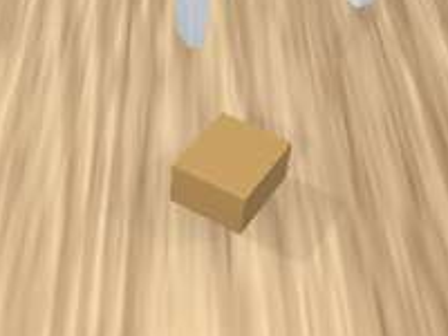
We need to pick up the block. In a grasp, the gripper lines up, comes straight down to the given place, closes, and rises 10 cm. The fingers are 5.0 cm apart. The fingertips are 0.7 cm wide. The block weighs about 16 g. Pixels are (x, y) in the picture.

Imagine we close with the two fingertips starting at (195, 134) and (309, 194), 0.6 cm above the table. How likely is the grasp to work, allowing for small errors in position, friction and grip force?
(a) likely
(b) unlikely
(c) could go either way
a
